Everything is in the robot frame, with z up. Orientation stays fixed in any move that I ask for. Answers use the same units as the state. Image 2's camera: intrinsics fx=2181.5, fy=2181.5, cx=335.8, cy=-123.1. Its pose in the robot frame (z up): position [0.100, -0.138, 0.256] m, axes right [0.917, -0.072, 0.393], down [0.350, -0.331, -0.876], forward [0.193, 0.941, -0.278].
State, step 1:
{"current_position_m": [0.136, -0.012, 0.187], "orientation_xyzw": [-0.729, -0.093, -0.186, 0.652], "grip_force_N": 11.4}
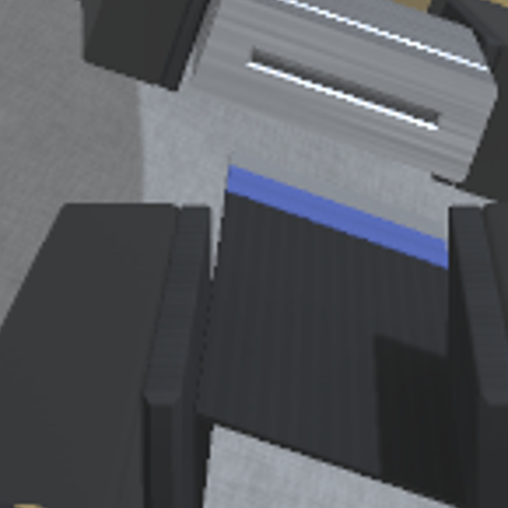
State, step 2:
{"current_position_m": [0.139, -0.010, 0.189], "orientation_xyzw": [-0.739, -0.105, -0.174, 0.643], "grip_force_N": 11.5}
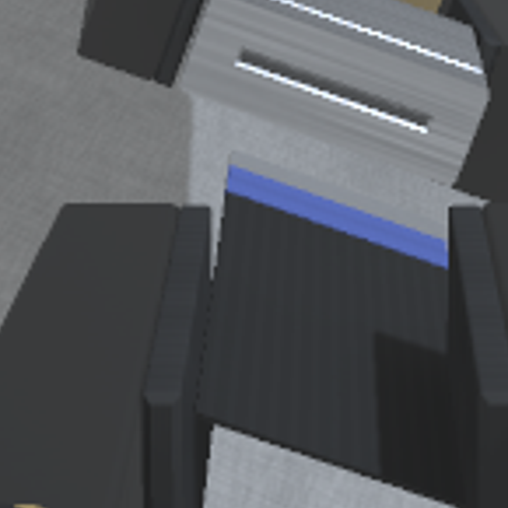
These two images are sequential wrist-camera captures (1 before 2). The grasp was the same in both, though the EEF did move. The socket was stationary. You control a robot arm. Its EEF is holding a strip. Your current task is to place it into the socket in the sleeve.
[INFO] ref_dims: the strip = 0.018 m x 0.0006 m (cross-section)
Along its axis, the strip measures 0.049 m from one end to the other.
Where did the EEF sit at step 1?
[0.136, -0.012, 0.187]
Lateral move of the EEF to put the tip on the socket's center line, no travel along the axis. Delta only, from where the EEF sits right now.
[0.000, 0.000, 0.000]
